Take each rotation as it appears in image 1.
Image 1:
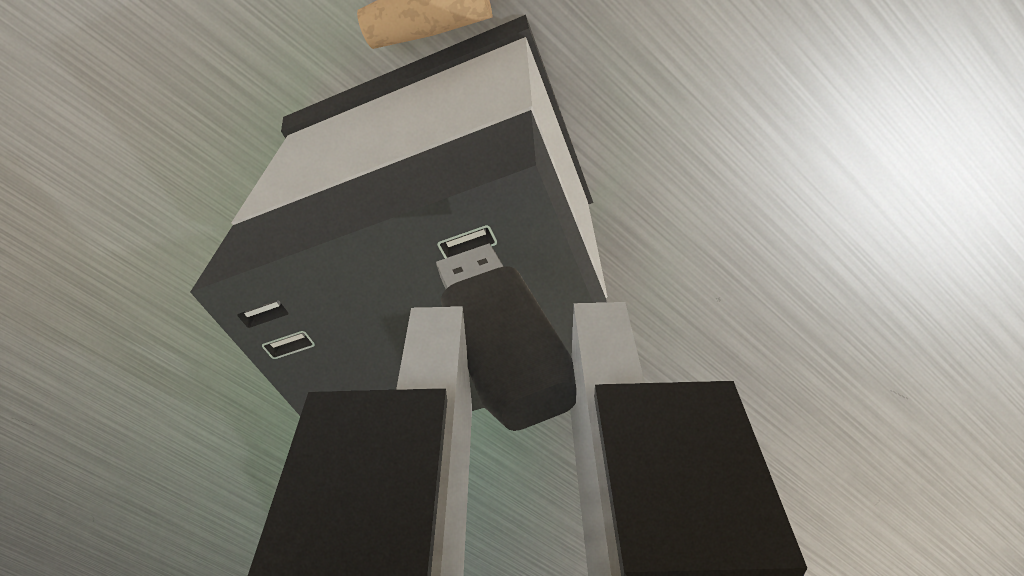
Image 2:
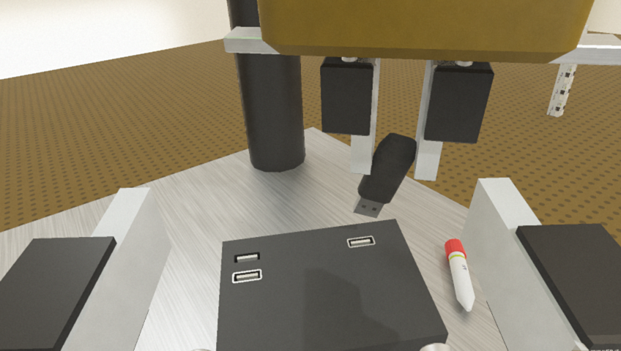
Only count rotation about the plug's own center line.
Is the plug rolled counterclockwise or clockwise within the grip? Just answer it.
Counterclockwise

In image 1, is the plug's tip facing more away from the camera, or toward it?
Away

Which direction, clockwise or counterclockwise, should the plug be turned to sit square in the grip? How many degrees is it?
Clockwise, 9 deg
